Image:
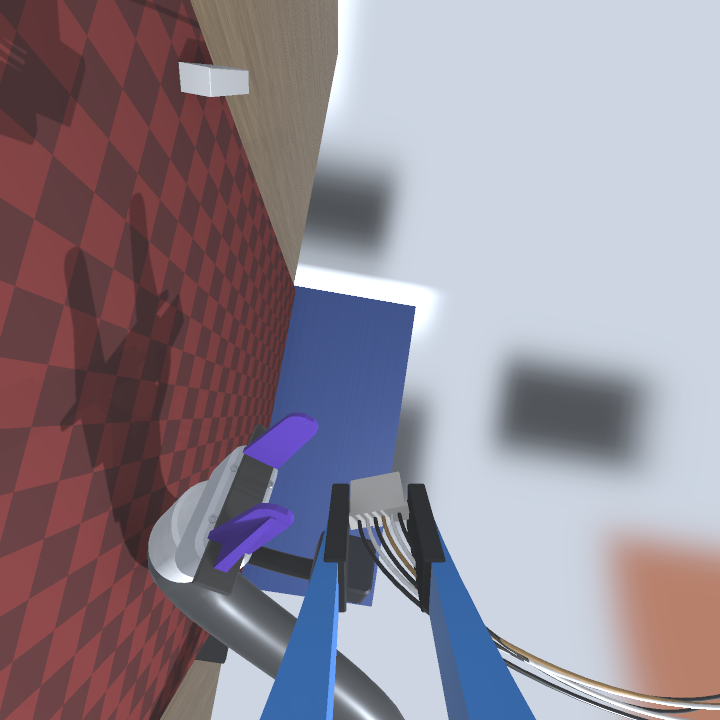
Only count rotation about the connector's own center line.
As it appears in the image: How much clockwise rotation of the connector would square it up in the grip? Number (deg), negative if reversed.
+12
